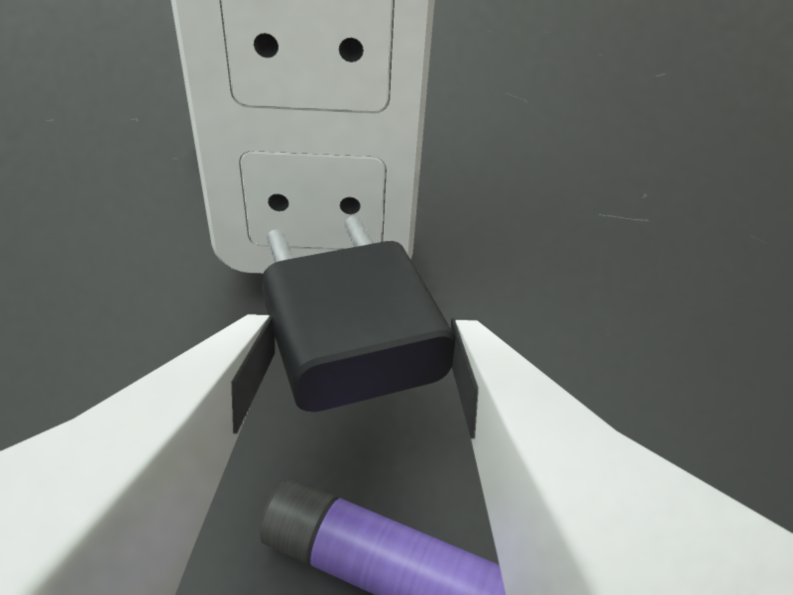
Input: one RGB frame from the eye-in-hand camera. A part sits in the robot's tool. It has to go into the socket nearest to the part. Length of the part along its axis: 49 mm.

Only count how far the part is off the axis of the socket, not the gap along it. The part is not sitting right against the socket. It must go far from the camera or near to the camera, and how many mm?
Far from the camera, by 5 mm.
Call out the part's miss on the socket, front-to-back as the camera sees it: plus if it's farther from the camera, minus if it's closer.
-5 mm
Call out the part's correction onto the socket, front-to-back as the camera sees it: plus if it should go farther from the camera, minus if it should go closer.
+5 mm
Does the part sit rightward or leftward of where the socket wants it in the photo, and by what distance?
Rightward, 1 mm
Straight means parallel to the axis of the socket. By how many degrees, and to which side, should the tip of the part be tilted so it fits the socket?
19° to the right
